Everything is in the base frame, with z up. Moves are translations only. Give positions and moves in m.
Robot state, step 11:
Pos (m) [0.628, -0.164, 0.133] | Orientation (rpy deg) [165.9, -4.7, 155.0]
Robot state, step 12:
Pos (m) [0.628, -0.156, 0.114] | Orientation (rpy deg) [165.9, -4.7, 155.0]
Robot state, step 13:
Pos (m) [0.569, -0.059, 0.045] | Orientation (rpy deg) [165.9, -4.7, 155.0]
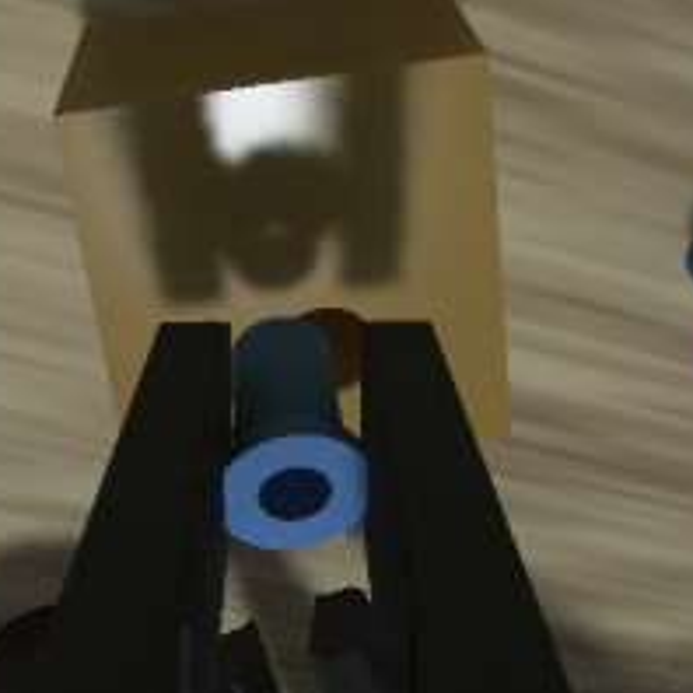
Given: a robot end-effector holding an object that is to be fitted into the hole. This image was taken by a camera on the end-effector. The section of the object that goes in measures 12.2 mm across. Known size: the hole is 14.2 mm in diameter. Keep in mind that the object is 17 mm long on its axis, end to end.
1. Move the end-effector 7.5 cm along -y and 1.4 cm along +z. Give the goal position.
[0.569, -0.134, 0.059]

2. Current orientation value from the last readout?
[165.9, -4.7, 155.0]

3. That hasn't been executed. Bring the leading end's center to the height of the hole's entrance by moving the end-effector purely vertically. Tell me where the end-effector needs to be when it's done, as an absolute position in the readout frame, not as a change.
[0.569, -0.059, 0.034]
